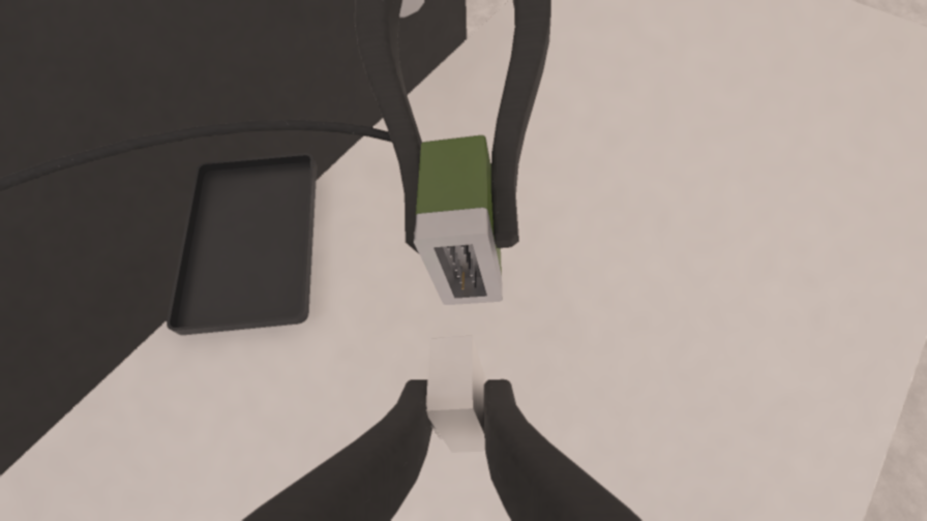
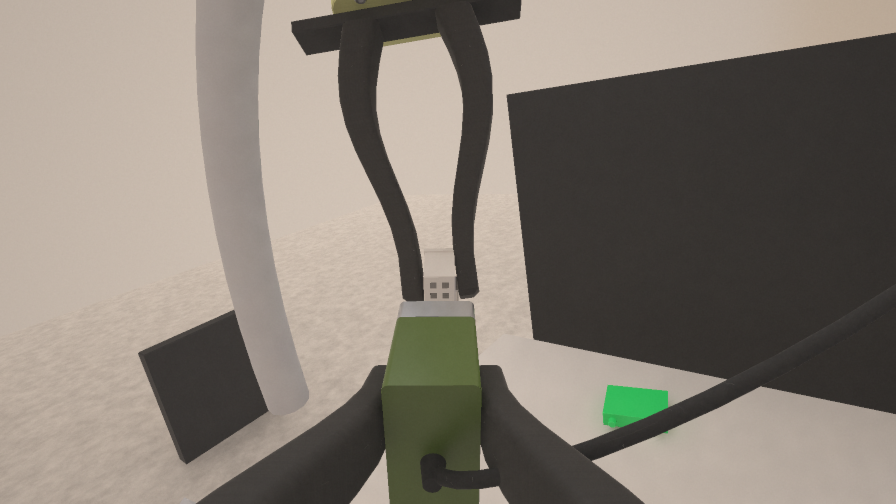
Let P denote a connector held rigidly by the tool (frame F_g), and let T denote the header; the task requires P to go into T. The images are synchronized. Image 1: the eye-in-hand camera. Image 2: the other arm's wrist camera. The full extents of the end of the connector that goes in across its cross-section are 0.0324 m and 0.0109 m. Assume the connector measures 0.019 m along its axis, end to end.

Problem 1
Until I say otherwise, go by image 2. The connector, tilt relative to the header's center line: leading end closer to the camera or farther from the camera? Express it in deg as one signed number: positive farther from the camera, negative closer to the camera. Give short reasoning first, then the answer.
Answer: Leading end at (440, 315)
10 mm back along its center line: (440, 300)
If it were straight, that would be at (440, 302)
The difference has a component of 2.4 px closer to the camera
At about 2.37 px/mm, that's 2.4 / 2.37 = 1.0 mm
Its back end leans asin(1.0 / 10) = 6° that way, so its leading end points farther from the camera
So: 6

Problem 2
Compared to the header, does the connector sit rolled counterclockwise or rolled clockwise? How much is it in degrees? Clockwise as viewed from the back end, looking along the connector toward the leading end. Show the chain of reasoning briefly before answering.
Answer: Across its leading end, its midline runs from (424, 315) to (455, 315)
Matched to the header, that would run from (424, 315) to (455, 315)
So it's rolled about 0°
So: 0°

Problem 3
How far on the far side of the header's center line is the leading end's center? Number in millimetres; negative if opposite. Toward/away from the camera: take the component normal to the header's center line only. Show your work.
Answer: Image 2: leading end at (440, 315), header at (438, 364)
Image 1: leading end at (461, 363), header at (462, 273)
Let g be the gap along the axis, d the offset away from image 2's camera, and s the offset to the right in image 2
s ≈ -0.1 mm
In image 2 it looks 16.9 mm out along the axis: 0.58 g - 0.82 d = 16.9
In image 1 it looks 25.2 mm out along the axis: 0.87 g + 0.48 d + 0.12 s = 25.2
Solving: g = 29.0 mm, d = -0.1 mm
So: -0.1

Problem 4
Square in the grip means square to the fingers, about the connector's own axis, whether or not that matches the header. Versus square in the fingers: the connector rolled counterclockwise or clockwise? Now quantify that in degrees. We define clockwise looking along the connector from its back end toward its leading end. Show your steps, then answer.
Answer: Across its leading end, its midline runs from (424, 315) to (455, 315)
Square in the fingers, that would run from (424, 317) to (455, 313)
So it's rolled about 8° counterclockwise
So: Counterclockwise, 8°

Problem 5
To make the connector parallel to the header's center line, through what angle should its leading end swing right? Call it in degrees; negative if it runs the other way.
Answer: -1

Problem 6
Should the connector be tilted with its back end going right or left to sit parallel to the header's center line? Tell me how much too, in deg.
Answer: Right, 1°
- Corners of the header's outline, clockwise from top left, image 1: (433, 247), (472, 244), (487, 296), (454, 298)
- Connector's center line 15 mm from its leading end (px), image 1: (461, 416)
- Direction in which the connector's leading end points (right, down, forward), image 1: [0.01, -0.80, 0.60]
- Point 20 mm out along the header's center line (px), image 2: (439, 329)
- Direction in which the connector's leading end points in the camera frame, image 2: [0.01, 0.47, -0.88]
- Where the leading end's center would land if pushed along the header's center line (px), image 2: (437, 364)
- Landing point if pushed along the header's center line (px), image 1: (463, 273)

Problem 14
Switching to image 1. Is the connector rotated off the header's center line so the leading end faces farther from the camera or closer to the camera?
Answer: Farther

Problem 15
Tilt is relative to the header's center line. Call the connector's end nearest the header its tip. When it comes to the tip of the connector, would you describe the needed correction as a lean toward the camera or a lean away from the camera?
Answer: Toward

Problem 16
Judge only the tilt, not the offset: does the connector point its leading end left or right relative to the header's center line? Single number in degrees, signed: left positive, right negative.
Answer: 0

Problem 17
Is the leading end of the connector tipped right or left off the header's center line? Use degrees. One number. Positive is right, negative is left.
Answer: 0
